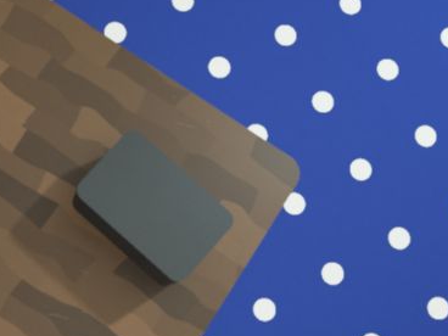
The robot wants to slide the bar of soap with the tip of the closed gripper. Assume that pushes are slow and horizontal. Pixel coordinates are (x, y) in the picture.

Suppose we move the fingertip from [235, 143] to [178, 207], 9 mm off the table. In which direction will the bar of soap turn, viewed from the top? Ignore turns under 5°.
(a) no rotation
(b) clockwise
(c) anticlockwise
b
